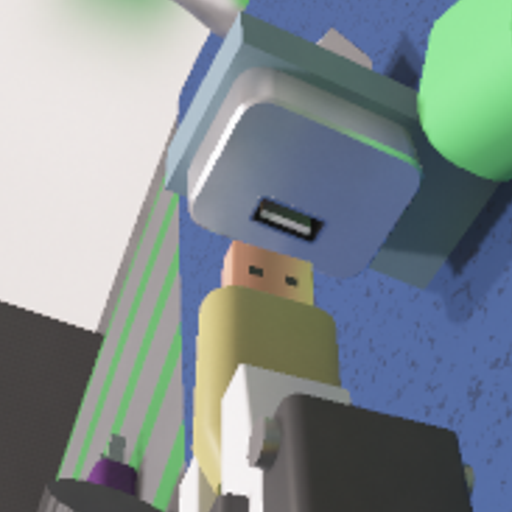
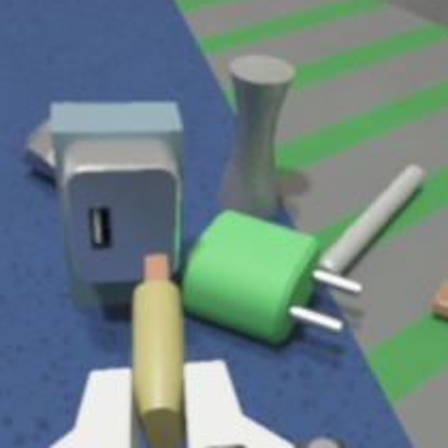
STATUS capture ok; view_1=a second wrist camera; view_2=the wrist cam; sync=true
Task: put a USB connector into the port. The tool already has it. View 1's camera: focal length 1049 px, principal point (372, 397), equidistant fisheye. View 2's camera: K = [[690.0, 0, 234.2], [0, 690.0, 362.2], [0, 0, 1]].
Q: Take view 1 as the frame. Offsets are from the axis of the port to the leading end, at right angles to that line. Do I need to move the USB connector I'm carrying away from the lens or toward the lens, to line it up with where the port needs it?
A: I need to move it away from the lens.
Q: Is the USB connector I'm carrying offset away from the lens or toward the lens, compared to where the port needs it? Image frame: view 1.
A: It's offset toward the lens.
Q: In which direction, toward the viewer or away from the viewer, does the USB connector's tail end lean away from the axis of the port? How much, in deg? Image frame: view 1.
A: 4° away
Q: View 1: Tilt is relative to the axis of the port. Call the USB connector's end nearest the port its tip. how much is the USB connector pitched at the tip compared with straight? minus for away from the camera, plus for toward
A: +4°
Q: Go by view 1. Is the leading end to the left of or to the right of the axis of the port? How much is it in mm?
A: 3.9 mm left
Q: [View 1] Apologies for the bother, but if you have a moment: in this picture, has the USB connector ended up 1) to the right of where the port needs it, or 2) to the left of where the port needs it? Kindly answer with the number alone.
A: 2
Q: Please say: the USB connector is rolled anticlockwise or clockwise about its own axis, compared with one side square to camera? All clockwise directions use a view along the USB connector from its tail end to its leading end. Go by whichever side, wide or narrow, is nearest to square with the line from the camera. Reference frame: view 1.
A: Clockwise
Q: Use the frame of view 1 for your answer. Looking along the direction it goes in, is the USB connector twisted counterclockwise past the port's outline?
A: Yes.
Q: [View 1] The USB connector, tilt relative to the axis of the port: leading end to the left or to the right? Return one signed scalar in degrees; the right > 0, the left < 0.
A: +3
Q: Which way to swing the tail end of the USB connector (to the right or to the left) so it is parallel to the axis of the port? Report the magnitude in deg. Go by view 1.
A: 3° right
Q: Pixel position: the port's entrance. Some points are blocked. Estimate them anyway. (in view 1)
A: (288, 220)
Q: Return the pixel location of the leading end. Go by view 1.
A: (267, 261)
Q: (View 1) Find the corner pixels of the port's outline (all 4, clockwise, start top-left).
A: (263, 197), (325, 222), (312, 243), (251, 219)
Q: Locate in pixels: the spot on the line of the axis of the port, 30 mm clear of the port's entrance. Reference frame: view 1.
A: (300, 324)
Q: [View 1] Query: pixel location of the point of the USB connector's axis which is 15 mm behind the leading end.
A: (268, 334)
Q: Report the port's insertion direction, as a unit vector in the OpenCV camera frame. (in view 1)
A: [-0.13, -0.67, 0.73]
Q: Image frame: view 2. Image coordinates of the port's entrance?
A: (100, 228)
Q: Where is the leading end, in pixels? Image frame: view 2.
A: (158, 276)
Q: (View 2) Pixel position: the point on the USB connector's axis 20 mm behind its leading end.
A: (160, 342)
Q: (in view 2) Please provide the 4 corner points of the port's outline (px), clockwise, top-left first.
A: (89, 208), (109, 207), (111, 247), (92, 248)
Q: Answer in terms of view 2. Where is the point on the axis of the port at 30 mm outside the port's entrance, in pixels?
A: (107, 305)
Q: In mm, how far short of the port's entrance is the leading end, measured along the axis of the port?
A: 34.7 mm
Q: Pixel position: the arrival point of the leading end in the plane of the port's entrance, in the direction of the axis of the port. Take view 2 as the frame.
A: (144, 188)
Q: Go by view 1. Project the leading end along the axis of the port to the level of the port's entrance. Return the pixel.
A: (258, 146)
